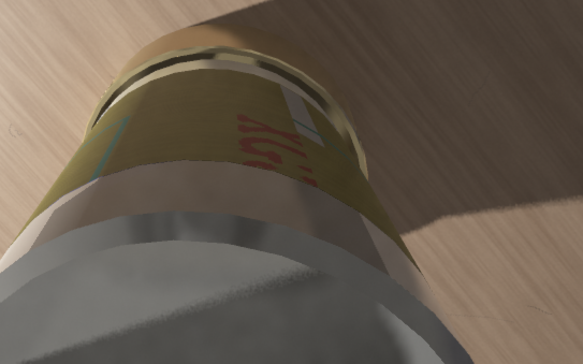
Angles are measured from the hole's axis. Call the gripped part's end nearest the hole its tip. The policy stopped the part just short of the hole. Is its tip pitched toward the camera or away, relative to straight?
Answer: Its tip is pitched away from the camera.

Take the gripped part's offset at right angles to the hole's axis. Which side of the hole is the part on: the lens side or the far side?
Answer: the lens side

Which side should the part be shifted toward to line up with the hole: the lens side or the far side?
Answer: the far side

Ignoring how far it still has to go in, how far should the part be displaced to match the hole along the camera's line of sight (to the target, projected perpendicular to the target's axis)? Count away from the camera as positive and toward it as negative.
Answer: +1.2 mm

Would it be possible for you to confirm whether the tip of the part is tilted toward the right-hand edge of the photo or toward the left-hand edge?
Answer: It is tilted toward the left-hand edge.

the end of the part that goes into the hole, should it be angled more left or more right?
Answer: right
